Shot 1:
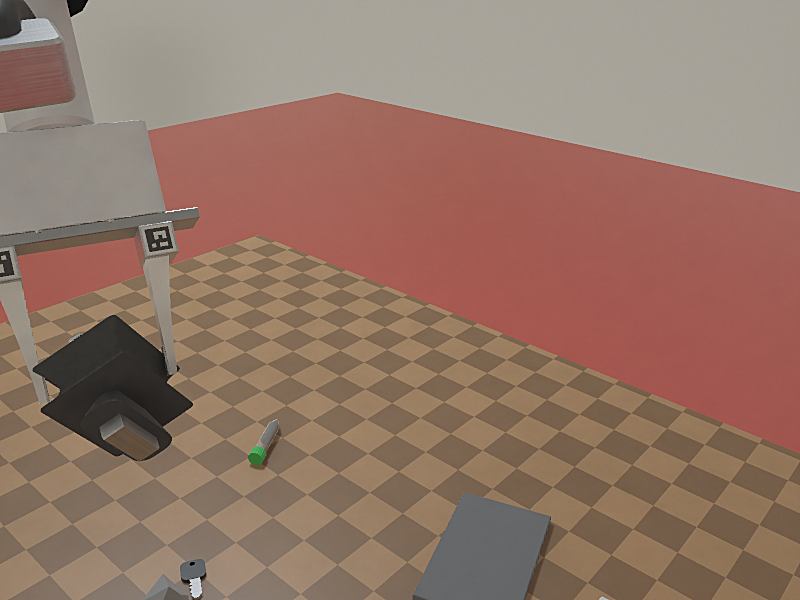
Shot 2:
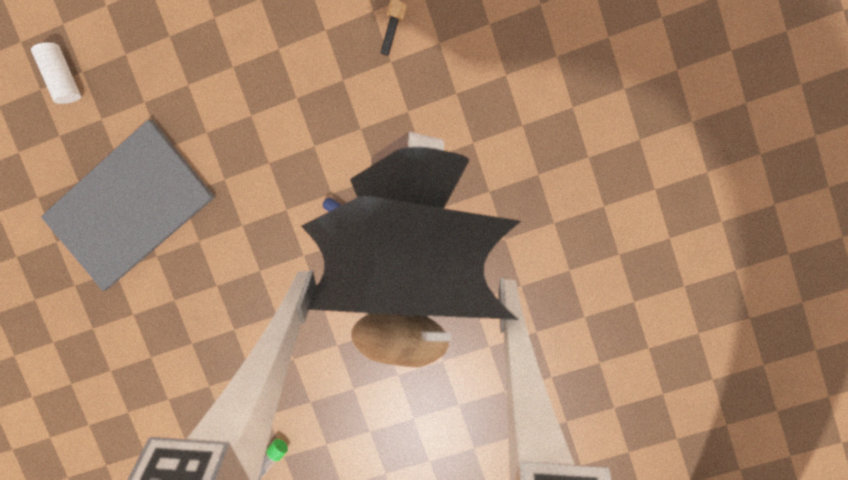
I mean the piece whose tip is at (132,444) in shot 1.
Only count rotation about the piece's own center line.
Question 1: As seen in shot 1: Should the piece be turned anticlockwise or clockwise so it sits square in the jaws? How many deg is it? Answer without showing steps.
Clockwise, 31.7 deg
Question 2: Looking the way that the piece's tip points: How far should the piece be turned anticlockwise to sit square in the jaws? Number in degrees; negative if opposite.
31.7
